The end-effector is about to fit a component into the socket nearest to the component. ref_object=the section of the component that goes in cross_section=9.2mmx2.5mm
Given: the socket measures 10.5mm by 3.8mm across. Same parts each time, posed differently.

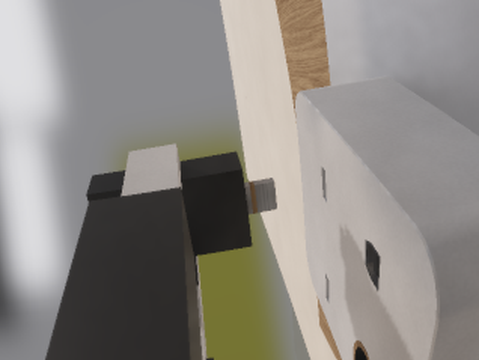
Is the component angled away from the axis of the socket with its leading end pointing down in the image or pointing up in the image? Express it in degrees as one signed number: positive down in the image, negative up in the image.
0

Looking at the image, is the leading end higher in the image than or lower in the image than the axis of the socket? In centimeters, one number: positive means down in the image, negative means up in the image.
0.00

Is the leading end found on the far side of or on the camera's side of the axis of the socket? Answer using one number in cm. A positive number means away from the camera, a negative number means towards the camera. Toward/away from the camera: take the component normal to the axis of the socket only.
0.00

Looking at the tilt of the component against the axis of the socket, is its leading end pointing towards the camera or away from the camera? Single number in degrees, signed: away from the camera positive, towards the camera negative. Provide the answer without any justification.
0

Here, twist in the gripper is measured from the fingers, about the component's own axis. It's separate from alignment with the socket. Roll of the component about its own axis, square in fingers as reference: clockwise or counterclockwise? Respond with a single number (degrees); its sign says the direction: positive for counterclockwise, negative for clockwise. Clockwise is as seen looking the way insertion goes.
0

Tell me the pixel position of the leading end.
(275, 193)

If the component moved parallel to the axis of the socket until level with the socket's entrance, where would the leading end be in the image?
(324, 183)

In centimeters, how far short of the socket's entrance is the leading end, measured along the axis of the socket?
1.46 cm

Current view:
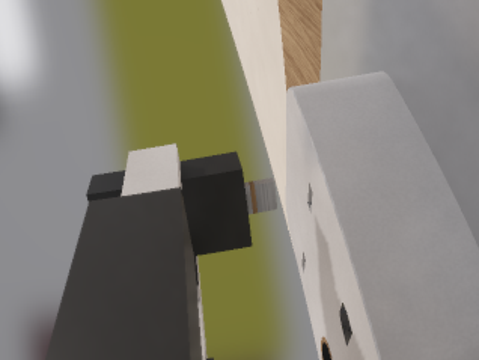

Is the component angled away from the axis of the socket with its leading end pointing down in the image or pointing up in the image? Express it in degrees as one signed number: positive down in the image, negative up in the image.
0

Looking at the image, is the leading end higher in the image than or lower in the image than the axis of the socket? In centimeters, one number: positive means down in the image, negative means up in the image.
-0.31

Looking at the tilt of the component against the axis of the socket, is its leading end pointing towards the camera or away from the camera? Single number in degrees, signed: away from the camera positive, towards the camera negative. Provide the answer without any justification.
1

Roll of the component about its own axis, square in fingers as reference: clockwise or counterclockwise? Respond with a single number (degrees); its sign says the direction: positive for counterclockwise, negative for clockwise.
0

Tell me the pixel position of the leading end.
(275, 193)

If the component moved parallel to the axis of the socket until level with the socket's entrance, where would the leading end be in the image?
(308, 187)

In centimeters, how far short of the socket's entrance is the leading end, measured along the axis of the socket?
0.99 cm

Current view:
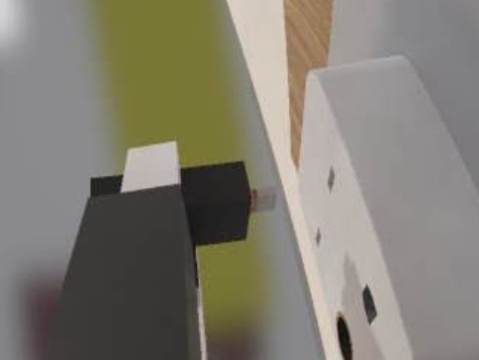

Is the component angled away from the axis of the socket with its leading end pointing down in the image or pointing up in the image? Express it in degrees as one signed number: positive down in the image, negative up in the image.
2

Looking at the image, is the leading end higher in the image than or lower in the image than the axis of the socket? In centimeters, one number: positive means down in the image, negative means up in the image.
0.23

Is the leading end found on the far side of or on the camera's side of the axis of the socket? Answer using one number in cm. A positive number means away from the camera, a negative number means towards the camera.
-0.12

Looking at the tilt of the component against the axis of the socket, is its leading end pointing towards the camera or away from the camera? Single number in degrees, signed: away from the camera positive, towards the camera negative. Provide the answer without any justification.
4

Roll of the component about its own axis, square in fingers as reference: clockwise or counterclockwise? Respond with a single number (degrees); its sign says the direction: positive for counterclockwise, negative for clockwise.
-31

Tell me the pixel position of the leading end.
(275, 198)

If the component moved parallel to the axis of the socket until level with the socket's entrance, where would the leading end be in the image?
(333, 186)

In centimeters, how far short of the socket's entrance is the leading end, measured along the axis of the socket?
1.78 cm

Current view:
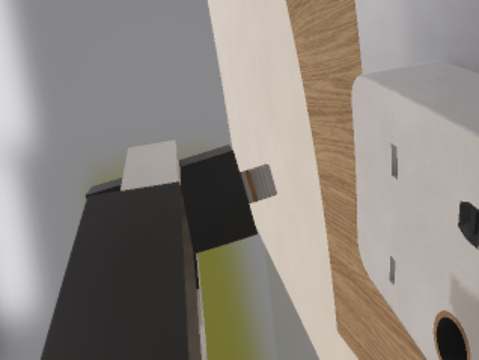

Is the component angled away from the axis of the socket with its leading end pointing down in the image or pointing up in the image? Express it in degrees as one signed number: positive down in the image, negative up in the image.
-6

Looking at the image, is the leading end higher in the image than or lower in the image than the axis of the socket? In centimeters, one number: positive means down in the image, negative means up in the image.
-0.31

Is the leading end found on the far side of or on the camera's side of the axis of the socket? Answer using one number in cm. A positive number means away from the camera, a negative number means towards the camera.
0.37

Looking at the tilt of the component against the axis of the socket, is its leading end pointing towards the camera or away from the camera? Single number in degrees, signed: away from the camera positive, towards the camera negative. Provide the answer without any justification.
-3

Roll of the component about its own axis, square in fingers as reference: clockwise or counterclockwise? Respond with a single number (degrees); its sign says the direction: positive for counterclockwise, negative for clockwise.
15

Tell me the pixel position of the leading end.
(272, 178)

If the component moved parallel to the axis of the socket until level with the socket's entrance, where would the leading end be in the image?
(387, 152)

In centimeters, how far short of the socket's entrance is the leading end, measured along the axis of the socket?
3.67 cm

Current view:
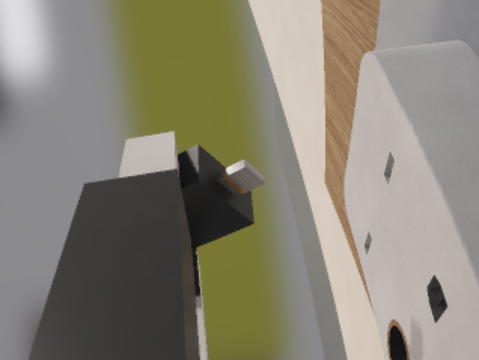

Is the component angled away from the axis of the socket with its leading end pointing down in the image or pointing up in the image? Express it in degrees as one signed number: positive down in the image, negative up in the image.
-16

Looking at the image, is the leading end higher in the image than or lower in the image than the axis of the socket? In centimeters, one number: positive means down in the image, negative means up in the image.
-0.46

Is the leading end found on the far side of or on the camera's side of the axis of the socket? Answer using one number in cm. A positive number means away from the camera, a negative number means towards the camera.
-0.38

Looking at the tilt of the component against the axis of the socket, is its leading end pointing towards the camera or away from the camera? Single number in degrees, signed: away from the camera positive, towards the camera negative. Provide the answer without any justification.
-27

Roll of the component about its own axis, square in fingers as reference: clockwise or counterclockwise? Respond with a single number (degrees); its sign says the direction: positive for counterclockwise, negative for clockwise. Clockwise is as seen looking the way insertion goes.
-28

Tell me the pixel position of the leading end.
(255, 171)

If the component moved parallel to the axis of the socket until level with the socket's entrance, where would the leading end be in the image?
(391, 150)

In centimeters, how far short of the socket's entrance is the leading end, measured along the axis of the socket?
3.72 cm

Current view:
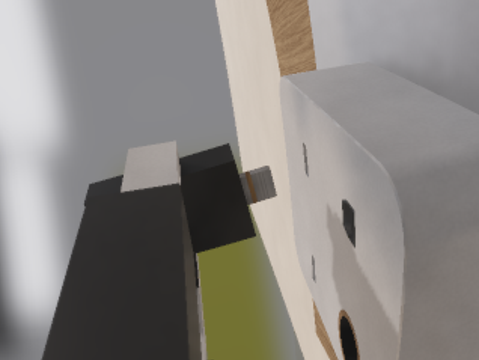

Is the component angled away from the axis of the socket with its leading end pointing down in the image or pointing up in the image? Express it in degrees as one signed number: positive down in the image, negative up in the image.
-7

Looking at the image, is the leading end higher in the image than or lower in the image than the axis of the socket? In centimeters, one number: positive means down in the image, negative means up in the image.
0.41

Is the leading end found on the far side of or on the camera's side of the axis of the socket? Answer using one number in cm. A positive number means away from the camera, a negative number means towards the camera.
-0.75

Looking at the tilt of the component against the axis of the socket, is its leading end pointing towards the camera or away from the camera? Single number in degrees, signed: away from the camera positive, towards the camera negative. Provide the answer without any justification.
-3

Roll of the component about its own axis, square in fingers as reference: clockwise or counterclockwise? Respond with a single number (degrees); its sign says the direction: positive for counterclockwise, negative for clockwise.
0

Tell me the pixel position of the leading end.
(273, 180)

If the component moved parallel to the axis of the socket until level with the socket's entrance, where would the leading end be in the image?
(313, 172)

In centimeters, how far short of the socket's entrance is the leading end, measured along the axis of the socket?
1.20 cm

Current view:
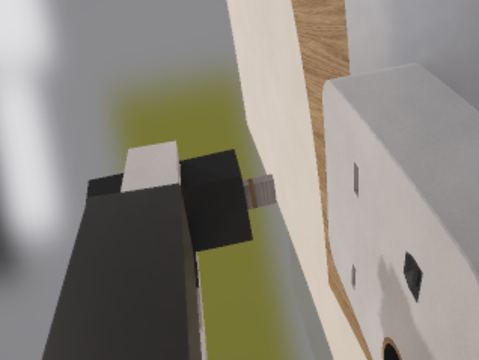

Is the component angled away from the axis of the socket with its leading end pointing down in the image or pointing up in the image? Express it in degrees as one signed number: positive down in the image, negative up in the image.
-2

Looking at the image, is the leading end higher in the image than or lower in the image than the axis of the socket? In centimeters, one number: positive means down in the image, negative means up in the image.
-0.24

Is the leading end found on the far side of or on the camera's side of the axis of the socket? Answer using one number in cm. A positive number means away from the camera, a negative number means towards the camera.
0.33

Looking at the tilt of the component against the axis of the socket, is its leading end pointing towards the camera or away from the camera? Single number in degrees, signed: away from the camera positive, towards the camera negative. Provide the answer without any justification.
-1

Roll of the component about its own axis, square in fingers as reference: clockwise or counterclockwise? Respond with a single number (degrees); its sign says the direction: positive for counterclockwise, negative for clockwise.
-13

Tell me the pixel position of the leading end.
(274, 188)

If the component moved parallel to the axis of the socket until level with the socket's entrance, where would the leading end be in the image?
(351, 171)

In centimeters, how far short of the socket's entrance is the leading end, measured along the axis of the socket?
2.32 cm

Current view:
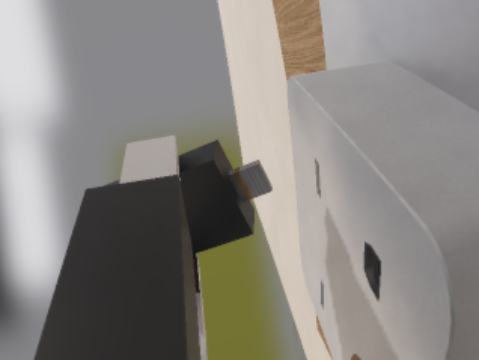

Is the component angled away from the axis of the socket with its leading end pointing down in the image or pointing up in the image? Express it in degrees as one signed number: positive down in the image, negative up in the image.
-10

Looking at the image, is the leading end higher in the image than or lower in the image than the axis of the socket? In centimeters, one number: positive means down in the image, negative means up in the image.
-0.34

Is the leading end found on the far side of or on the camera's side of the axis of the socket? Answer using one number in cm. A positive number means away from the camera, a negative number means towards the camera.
0.55

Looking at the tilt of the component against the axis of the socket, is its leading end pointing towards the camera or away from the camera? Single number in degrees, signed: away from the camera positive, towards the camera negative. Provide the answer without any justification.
-18

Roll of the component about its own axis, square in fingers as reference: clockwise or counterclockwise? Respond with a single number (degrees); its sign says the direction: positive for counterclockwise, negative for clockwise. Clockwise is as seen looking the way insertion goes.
-2

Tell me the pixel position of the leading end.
(265, 175)

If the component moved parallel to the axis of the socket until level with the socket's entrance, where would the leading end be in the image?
(311, 166)

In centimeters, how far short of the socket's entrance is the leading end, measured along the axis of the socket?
1.27 cm
